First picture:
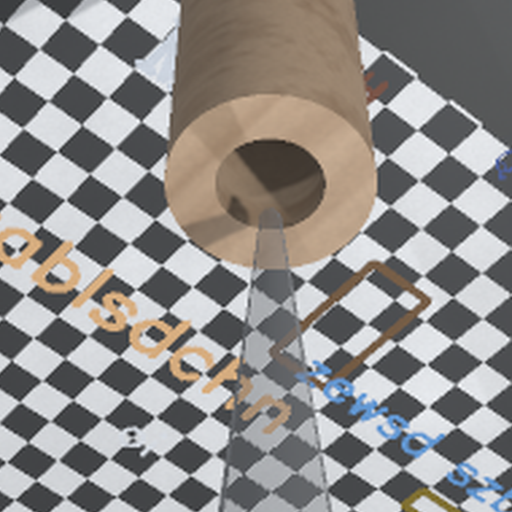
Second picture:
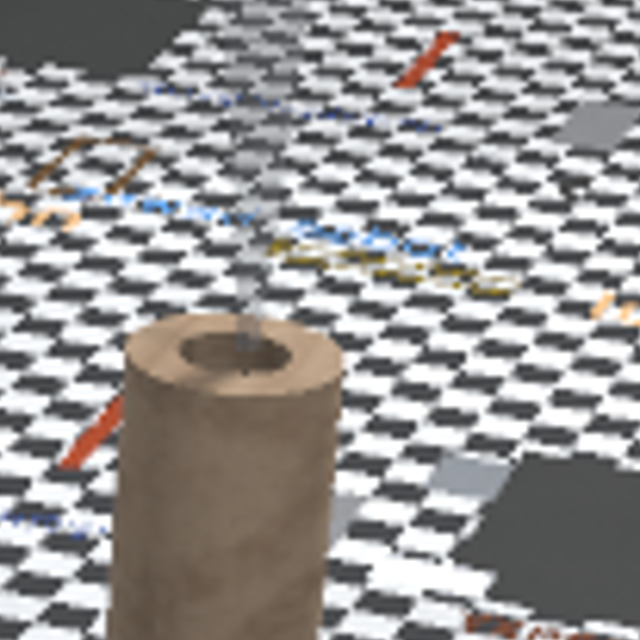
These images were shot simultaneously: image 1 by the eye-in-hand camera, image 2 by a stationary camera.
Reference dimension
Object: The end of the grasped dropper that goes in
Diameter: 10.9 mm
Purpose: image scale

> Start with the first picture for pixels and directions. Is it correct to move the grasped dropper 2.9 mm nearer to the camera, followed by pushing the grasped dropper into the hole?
Not yet. Swing the grasped dropper's tail end 3° further from the camera, pivoting on its tip. Then make that move, and slide it straight in.
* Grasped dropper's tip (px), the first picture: [270, 216]
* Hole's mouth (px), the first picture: [270, 184]
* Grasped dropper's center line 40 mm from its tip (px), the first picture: [274, 491]
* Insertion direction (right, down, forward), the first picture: [0.07, -0.45, 0.89]
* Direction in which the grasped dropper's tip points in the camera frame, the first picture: [0.08, -0.40, 0.91]
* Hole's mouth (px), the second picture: [235, 353]
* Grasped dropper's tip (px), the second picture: [247, 347]
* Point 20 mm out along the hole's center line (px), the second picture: [249, 168]
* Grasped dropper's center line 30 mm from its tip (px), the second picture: [263, 60]
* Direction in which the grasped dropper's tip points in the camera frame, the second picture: [0.00, 0.92, 0.38]
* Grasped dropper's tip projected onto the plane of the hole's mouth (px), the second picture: [246, 363]
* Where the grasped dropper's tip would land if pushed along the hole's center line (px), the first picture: [270, 206]
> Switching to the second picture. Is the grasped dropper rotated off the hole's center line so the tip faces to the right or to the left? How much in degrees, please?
Right, 1°
